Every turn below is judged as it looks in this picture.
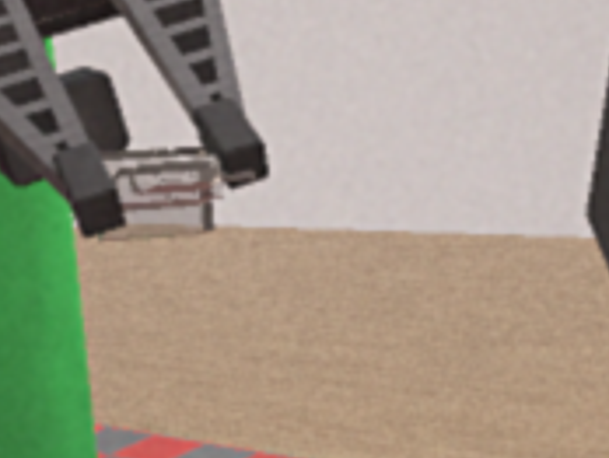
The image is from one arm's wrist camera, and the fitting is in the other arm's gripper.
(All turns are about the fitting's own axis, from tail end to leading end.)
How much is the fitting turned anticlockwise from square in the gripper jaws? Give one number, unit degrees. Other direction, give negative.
-14

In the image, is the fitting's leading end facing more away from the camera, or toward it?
toward
